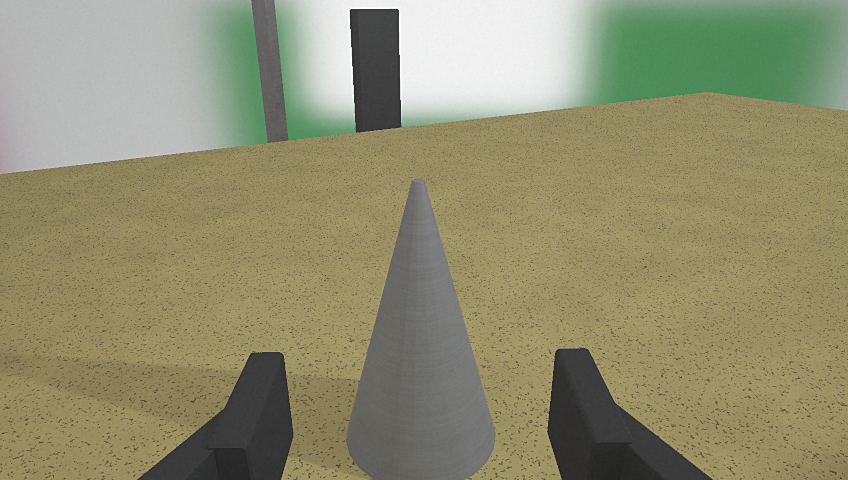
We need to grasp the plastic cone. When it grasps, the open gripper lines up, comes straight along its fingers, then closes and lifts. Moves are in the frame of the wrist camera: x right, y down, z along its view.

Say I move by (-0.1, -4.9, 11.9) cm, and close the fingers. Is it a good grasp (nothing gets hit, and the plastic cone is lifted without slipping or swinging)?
No
